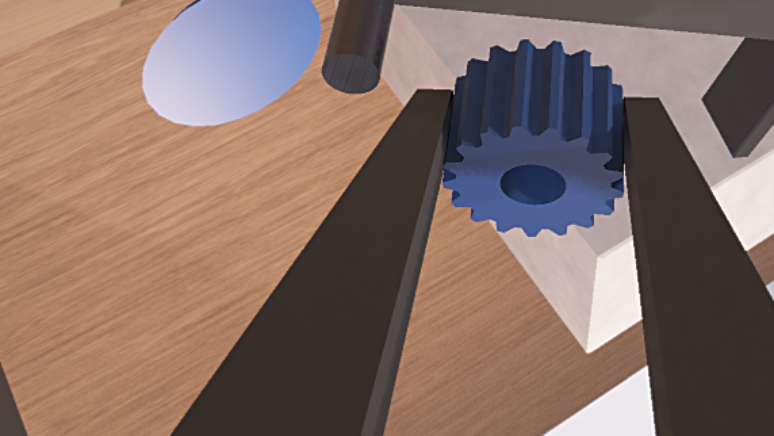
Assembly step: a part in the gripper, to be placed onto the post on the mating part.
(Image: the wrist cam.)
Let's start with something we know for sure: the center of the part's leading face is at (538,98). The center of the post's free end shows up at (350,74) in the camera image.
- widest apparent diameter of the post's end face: 59 px
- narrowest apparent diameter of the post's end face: 39 px
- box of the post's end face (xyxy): [321, 53, 379, 94]
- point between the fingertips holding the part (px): (537,111)
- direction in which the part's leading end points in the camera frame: [0.05, -0.73, 0.69]

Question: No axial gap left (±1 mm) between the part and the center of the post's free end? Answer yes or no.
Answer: yes
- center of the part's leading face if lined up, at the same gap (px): (350,77)
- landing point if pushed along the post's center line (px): (538,95)
